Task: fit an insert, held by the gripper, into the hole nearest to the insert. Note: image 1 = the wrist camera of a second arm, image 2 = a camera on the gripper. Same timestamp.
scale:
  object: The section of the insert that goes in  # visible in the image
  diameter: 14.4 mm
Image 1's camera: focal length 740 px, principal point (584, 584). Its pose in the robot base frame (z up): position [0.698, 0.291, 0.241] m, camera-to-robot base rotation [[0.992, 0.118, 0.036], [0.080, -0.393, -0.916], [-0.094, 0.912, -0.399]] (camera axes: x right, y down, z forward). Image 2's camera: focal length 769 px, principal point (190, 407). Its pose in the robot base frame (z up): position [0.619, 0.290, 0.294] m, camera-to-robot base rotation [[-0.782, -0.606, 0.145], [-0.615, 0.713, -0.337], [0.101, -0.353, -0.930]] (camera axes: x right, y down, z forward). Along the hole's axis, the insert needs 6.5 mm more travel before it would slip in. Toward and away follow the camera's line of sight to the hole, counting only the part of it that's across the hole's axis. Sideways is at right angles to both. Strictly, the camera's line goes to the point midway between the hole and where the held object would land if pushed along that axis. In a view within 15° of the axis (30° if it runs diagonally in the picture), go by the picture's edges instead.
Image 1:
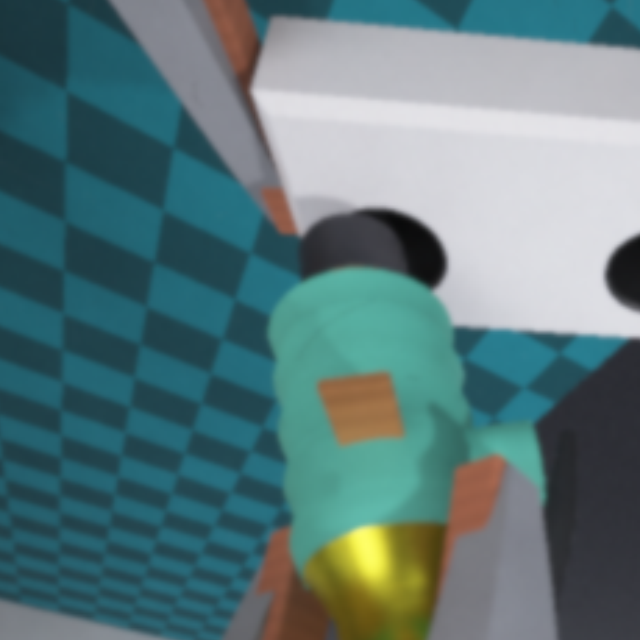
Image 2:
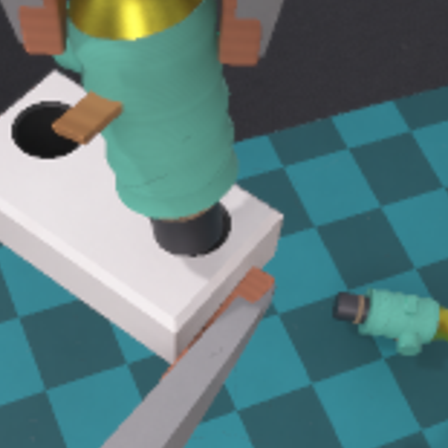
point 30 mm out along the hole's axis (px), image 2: (197, 120)
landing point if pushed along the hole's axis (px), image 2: (188, 250)
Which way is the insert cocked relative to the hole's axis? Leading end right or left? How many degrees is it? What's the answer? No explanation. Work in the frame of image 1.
left, 13°
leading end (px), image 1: (351, 254)
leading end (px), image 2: (189, 231)
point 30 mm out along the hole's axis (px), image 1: (366, 419)
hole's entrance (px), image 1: (390, 255)
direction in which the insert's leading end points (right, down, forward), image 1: [-0.23, -0.90, 0.37]
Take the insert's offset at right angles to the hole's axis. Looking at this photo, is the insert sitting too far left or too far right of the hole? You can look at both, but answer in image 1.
It's sitting too far left.
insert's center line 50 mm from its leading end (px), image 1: (401, 571)
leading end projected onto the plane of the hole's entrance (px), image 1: (357, 220)
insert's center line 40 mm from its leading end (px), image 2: (149, 53)
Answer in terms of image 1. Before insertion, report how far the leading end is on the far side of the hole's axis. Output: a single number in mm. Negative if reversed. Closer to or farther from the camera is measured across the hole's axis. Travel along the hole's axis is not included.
-4.6
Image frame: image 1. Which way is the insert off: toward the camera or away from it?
Toward the camera, 4.6 mm.
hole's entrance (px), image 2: (191, 223)
